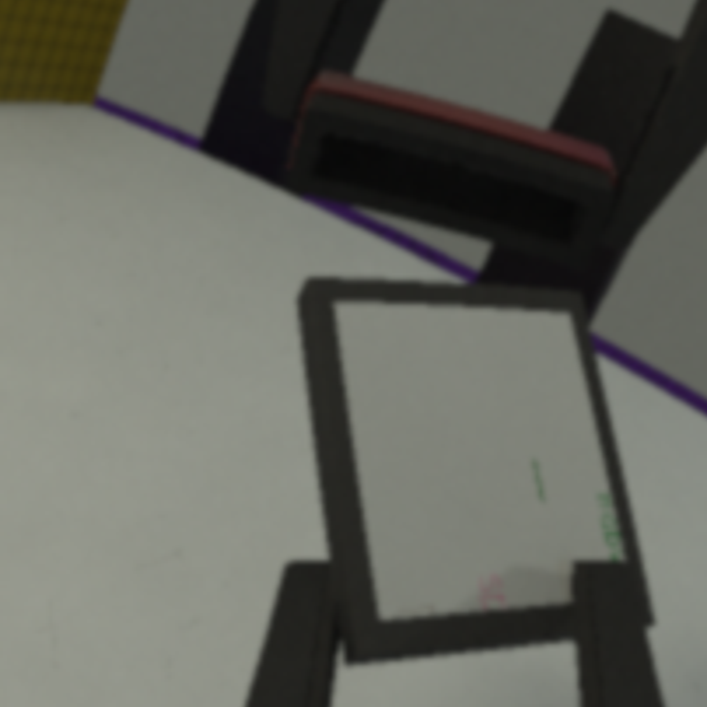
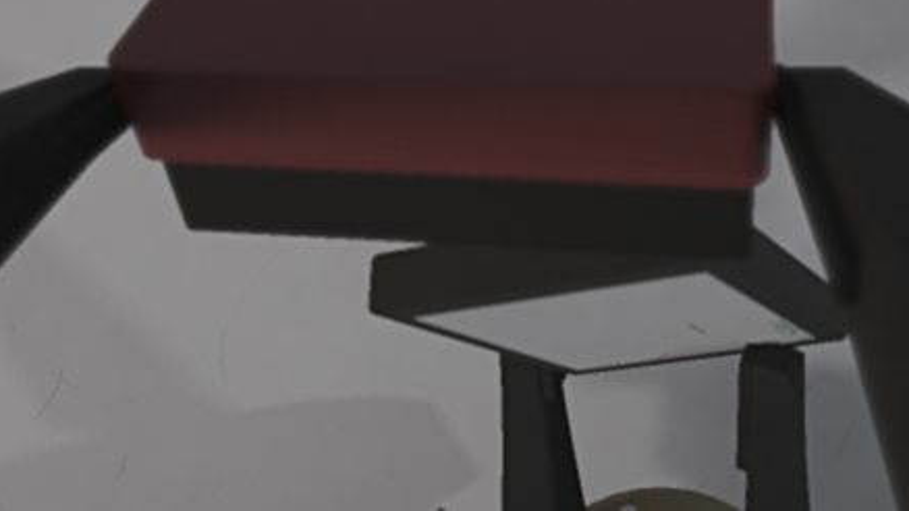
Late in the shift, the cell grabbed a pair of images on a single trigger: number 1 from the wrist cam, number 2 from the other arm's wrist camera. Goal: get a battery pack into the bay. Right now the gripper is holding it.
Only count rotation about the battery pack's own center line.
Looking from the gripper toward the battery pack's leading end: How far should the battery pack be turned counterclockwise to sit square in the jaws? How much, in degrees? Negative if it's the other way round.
23
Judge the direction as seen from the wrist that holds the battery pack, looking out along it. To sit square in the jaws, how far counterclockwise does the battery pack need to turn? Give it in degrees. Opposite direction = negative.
23
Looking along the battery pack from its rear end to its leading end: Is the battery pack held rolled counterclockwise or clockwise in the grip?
clockwise
